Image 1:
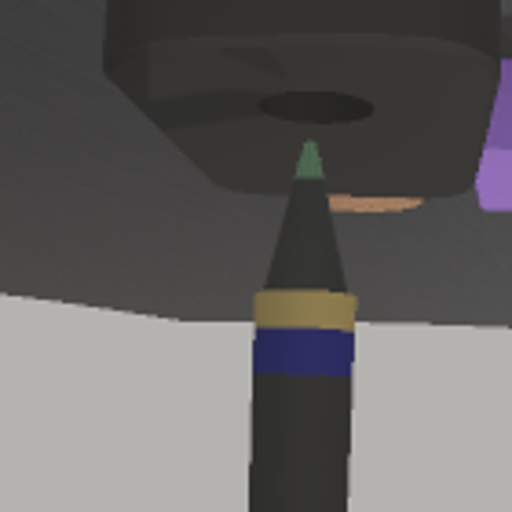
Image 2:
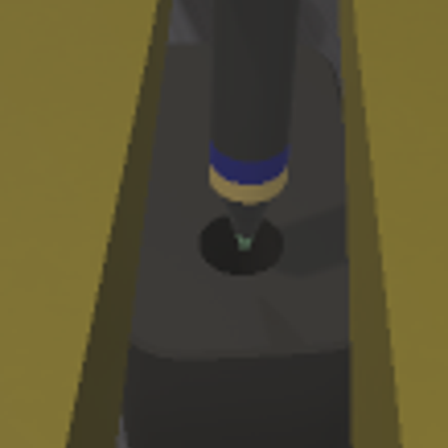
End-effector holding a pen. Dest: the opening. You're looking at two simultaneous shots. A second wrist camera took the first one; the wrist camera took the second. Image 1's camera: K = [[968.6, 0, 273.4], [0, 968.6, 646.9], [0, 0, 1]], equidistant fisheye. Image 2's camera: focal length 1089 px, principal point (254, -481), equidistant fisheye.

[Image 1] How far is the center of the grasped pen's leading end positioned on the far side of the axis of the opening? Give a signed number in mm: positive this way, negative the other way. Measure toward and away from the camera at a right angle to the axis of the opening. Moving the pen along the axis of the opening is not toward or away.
-4.7
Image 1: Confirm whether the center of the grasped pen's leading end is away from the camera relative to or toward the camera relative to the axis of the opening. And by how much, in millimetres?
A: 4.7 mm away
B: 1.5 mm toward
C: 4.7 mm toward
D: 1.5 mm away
C
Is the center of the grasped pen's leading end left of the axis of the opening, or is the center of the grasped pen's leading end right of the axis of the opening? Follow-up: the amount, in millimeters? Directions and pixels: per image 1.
left, 0.5 mm
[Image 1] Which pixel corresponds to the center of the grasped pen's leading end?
(310, 142)
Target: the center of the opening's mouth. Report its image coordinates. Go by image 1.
(316, 108)
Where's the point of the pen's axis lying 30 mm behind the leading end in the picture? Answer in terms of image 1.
(300, 429)
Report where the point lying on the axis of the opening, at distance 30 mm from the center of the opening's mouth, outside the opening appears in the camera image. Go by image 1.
(307, 378)
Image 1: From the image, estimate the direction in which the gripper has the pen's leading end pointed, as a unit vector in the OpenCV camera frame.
[0.03, -0.97, -0.25]
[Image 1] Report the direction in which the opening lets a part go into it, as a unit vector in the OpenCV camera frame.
[0.03, -0.97, -0.25]
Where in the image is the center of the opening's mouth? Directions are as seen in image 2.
(241, 243)
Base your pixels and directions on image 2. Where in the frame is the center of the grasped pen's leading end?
(244, 246)
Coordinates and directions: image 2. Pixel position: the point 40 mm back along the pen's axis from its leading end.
(253, 46)
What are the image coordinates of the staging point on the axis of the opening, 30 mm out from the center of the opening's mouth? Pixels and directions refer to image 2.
(247, 107)
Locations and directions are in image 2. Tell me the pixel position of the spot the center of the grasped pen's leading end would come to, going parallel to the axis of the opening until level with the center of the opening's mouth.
(243, 267)
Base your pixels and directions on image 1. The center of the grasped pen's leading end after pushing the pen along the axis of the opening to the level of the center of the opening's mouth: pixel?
(311, 95)
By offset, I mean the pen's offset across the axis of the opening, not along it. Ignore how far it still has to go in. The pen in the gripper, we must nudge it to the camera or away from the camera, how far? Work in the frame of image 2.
Away from the camera, 4.7 mm.
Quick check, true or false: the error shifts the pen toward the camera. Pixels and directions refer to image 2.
True
